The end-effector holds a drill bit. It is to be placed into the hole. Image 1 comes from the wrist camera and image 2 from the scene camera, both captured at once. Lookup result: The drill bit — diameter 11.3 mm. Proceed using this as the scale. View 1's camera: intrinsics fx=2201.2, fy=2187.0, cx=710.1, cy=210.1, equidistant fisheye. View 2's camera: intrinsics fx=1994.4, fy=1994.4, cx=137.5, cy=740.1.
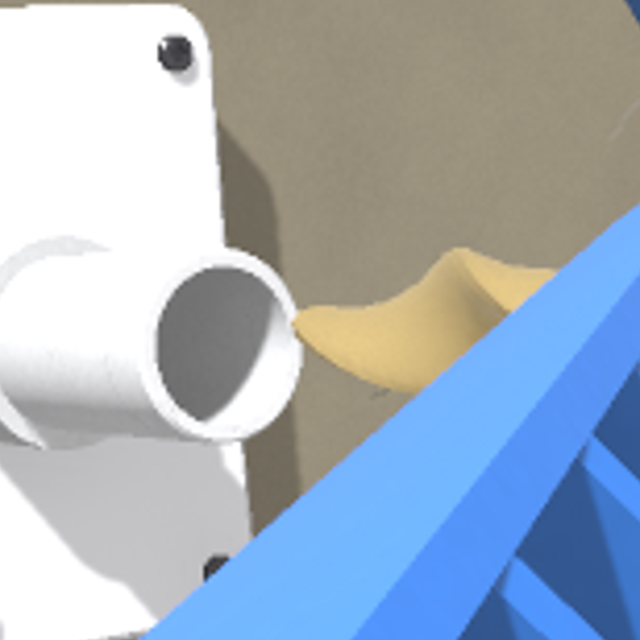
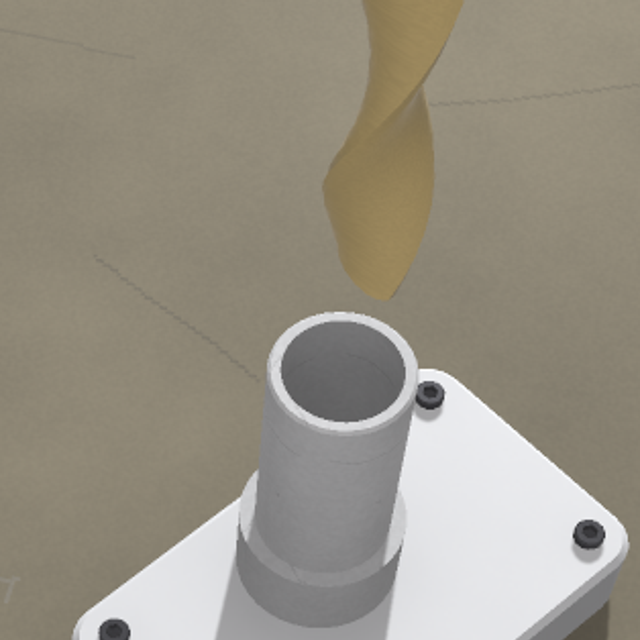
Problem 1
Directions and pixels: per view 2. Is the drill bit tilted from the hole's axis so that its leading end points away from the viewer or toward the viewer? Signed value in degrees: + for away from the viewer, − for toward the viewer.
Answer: -7
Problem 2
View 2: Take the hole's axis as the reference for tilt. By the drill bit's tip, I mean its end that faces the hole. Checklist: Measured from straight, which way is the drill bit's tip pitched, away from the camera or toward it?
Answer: The tip is pitched 7° toward the camera.
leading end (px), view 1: (350, 340)
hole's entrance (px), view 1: (224, 346)
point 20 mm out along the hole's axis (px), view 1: (355, 348)
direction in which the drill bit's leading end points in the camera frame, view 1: [-0.63, 0.13, 0.77]
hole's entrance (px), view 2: (343, 370)
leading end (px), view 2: (366, 264)
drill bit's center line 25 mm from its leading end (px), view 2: (395, 66)
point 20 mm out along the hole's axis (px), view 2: (359, 254)
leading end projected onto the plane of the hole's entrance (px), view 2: (351, 371)
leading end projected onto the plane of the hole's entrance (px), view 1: (230, 338)
